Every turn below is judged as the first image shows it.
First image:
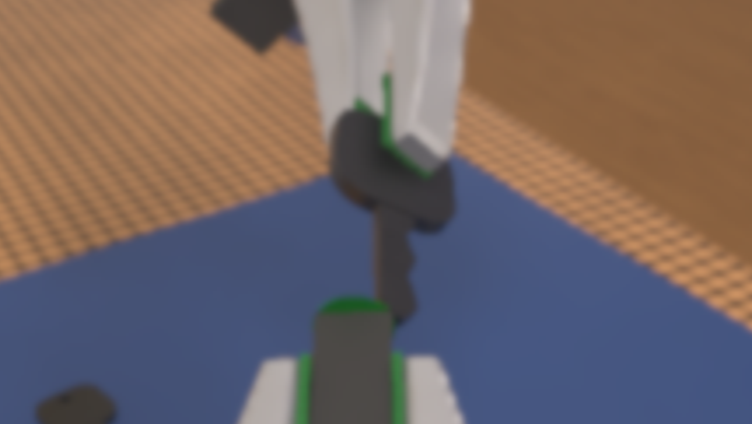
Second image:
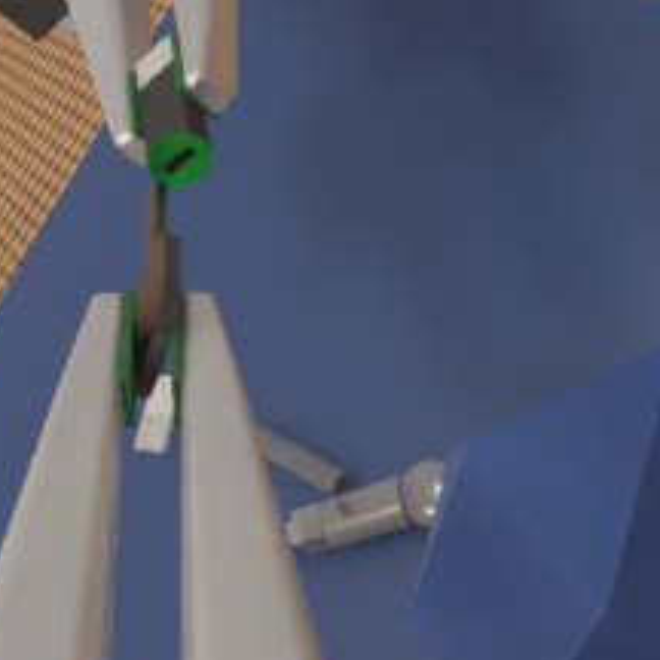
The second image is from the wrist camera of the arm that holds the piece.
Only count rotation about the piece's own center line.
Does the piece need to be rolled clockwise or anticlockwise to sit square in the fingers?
clockwise
